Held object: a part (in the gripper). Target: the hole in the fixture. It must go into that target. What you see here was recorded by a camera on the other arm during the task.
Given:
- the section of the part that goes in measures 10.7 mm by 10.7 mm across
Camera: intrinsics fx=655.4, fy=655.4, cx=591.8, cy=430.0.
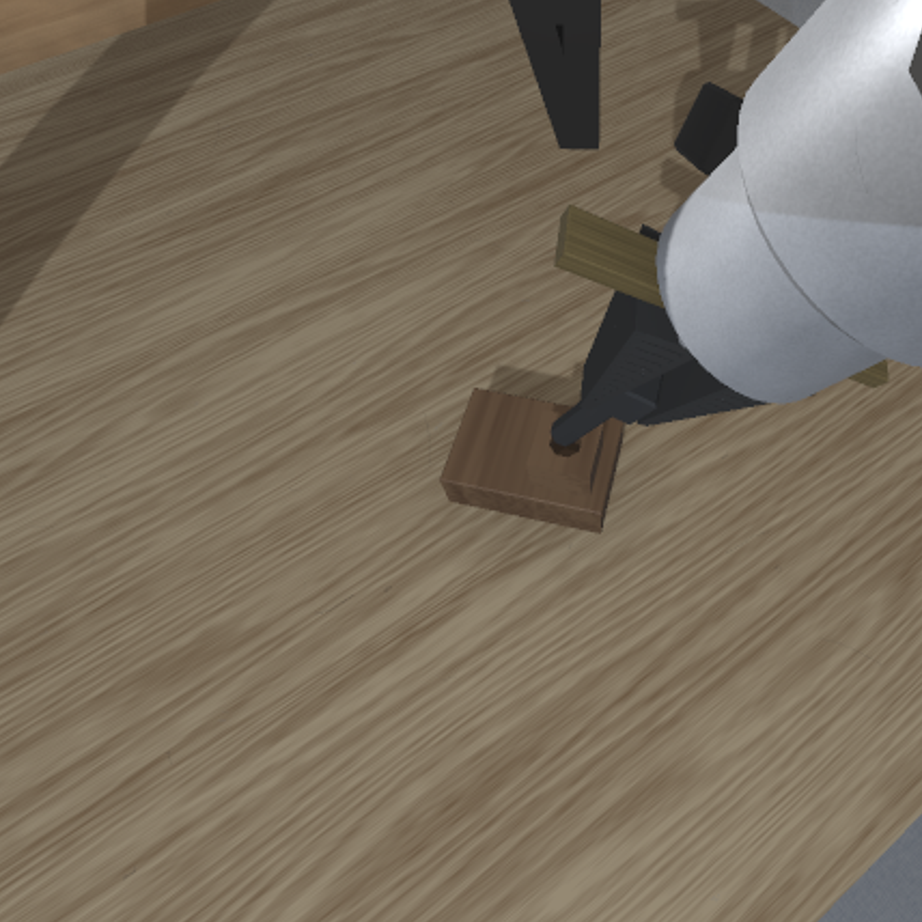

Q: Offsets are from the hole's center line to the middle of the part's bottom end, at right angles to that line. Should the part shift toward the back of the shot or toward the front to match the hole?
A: Toward the front

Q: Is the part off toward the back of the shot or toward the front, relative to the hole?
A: Toward the back

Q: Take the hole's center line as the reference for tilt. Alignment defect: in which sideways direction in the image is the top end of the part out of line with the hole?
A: Right

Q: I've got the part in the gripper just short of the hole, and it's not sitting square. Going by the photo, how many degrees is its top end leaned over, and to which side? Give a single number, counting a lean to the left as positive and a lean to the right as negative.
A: -26°

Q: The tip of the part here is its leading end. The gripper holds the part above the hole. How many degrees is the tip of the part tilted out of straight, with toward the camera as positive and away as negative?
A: -12°

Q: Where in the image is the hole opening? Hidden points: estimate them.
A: (565, 442)

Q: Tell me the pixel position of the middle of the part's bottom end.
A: (562, 433)

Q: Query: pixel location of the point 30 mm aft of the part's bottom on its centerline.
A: (597, 407)

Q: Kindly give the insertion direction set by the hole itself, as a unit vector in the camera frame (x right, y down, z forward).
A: [0.00, 0.49, 0.87]

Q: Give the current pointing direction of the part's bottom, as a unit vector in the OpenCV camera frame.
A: [-0.46, 0.31, 0.84]

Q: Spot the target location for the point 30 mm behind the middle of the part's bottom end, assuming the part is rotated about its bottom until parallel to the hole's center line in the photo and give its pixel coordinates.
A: (559, 392)

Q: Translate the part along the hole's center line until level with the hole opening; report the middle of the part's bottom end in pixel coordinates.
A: (562, 436)

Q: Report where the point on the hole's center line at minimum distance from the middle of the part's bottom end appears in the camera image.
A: (565, 439)
